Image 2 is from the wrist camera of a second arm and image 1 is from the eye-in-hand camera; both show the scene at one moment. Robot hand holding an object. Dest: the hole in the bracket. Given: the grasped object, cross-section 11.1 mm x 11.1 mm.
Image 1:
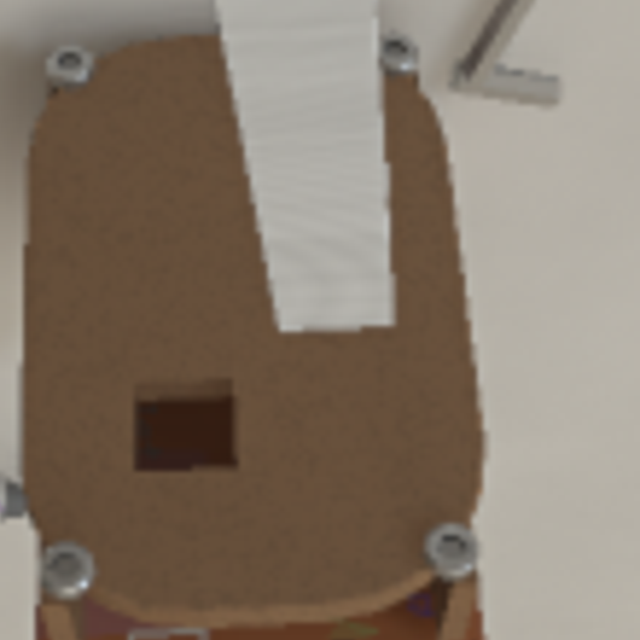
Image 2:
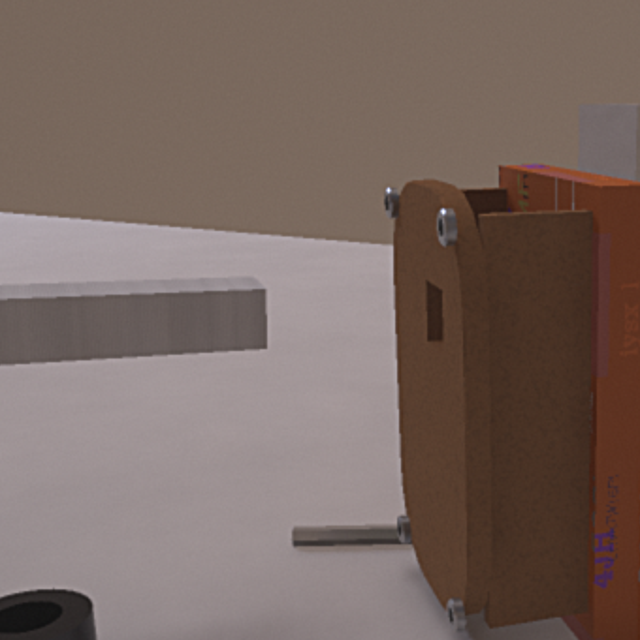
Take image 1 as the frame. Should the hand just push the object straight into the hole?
No. Swing the object's back end 6° right and 3° away from the camera, pivoting on its tip. Turn it 3° counterclockwise, as seen from its back end. Move the object 16.2 mm left and 0.8 mm toward the camera. Then guide it straight in.
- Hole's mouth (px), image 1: (184, 424)
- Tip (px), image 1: (335, 279)
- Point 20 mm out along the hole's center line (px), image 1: (175, 334)
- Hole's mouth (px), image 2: (434, 316)
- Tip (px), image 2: (260, 312)
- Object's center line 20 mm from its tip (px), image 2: (145, 317)
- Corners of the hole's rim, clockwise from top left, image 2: (425, 279), (442, 290), (443, 355), (427, 341)
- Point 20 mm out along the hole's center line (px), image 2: (322, 324)
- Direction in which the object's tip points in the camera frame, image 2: [0.90, -0.08, 0.42]
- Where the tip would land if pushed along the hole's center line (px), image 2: (413, 301)
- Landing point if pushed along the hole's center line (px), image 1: (325, 416)
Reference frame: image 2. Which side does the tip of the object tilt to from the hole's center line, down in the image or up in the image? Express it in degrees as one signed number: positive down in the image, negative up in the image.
1
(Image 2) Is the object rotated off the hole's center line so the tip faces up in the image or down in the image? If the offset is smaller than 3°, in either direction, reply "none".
none
